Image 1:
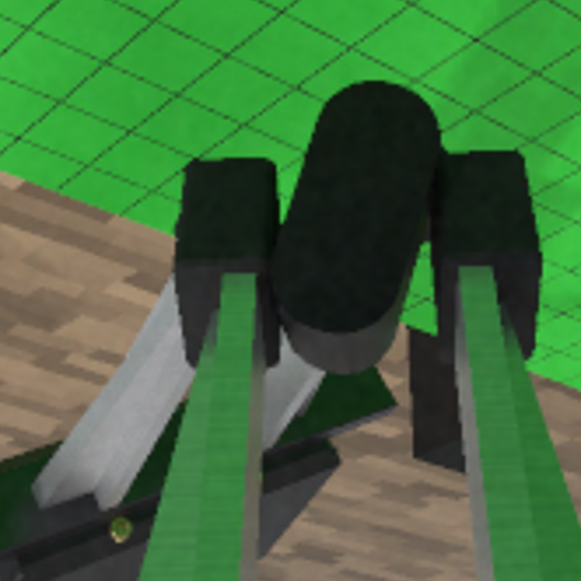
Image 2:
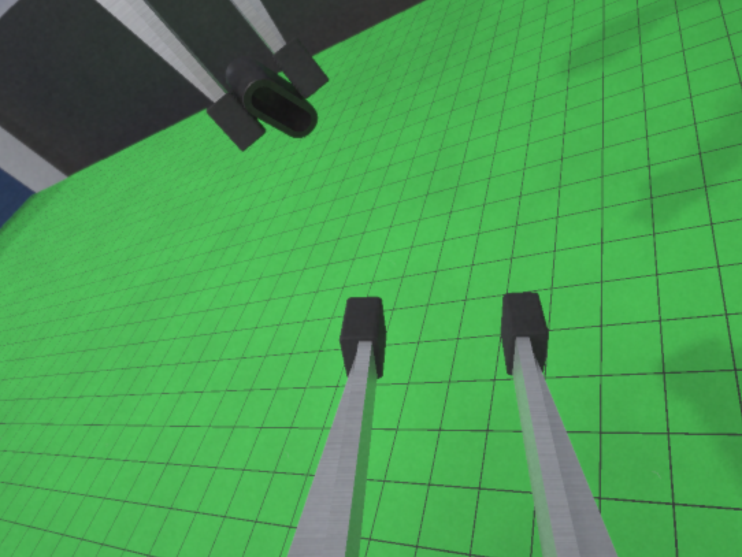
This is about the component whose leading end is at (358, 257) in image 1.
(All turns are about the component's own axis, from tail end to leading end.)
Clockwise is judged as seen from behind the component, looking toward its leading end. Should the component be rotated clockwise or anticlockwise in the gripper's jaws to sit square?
Anticlockwise
